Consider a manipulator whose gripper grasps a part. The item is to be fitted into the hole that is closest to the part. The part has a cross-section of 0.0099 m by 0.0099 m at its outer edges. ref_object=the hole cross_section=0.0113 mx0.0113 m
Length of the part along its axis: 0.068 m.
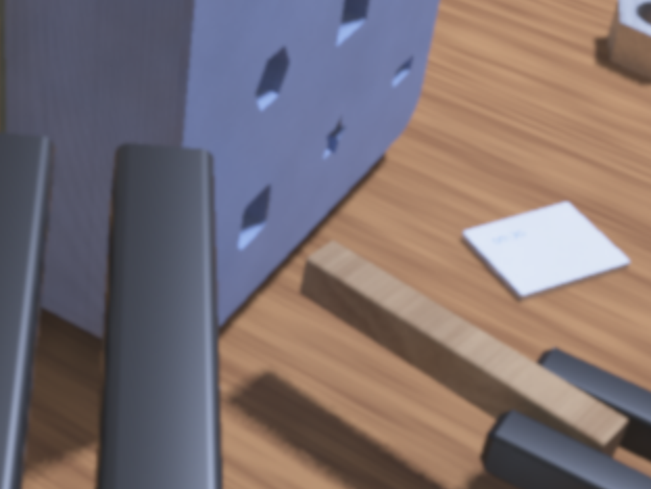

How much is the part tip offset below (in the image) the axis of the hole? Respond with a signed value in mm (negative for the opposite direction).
+4.1
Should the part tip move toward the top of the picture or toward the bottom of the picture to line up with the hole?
up
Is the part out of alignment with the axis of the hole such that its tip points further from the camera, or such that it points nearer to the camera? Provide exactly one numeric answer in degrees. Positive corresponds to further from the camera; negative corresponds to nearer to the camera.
+6
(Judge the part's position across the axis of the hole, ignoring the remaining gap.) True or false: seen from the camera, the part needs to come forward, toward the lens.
True
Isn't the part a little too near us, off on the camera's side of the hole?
No
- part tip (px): (316, 267)
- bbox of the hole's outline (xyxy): [238, 182, 271, 251]
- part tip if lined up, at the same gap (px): (319, 246)
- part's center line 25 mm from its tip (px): (415, 329)
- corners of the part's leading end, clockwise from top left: (306, 258), (335, 238), (326, 275), (298, 295)
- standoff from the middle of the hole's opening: 15.4 mm
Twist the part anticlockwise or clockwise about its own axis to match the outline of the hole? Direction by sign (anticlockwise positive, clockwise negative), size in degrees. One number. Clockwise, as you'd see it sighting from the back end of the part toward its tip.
+4
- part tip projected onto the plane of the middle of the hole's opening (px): (253, 237)
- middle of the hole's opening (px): (255, 216)
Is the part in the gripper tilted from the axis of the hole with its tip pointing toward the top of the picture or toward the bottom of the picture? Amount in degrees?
up, 6 deg
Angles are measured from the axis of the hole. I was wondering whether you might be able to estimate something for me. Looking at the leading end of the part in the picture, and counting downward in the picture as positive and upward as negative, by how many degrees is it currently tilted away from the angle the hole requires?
-6°
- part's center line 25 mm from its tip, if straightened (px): (425, 318)
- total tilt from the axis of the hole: 9 deg
